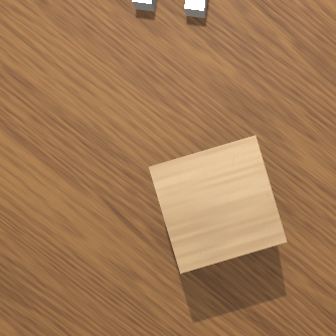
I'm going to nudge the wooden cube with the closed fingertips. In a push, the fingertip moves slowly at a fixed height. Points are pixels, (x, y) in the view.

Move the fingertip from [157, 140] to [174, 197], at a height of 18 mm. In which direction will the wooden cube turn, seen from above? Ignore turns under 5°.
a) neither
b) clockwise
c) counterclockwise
c
